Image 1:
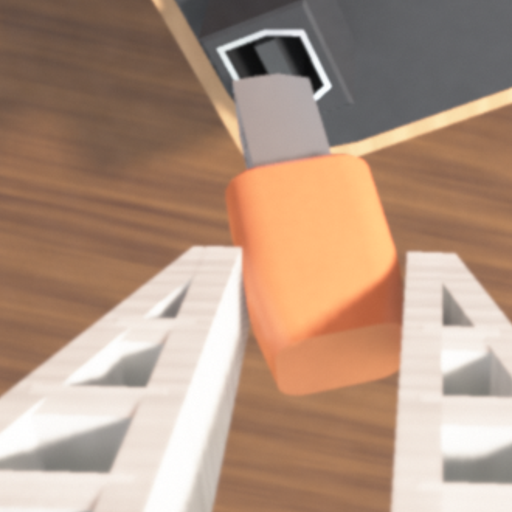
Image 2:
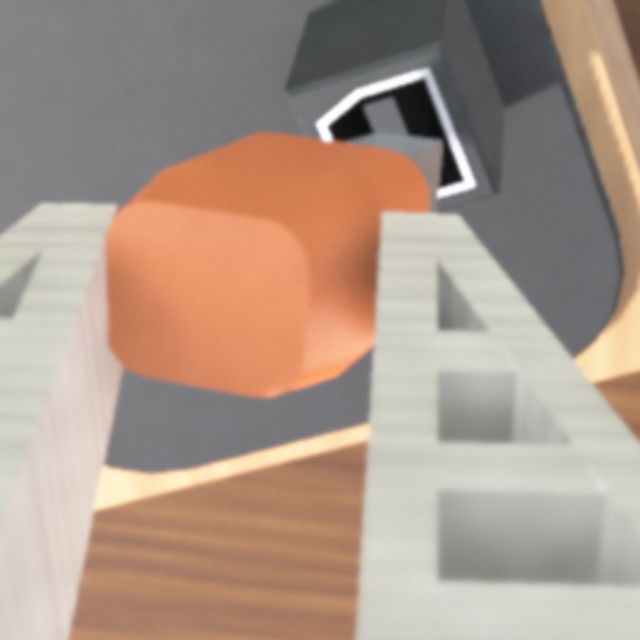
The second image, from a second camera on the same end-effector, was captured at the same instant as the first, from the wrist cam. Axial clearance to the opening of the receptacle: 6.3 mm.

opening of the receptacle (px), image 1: (277, 73)
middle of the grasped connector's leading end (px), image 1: (272, 102)
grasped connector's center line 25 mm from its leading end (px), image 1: (329, 311)
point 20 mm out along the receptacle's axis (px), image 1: (262, 182)
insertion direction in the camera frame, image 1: [-0.04, -0.66, 0.75]
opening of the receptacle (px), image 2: (393, 146)
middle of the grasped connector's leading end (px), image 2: (387, 192)
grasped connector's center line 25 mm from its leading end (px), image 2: (242, 277)
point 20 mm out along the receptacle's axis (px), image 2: (366, 298)
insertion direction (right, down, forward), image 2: [0.07, -0.55, 0.83]
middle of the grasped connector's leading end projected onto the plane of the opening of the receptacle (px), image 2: (394, 148)
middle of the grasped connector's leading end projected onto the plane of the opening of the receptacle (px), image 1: (276, 72)
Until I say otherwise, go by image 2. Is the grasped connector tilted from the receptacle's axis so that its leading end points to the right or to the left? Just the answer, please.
right
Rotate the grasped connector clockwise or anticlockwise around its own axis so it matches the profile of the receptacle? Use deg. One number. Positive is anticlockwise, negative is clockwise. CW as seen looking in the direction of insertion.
22
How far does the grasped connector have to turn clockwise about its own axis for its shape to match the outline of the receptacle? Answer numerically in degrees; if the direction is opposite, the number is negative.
-22
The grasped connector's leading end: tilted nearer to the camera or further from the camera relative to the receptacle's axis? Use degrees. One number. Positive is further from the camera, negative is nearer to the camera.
15
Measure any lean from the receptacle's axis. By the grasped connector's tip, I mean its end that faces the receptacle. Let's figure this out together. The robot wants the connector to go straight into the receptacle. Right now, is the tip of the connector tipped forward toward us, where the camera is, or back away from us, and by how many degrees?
Back away from us, 15 degrees.
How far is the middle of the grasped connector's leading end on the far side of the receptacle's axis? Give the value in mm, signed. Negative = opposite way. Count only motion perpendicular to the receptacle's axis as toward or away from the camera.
0.2
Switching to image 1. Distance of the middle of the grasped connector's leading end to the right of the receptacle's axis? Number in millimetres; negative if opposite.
-0.1
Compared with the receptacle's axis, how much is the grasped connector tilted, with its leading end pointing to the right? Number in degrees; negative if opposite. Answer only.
-17
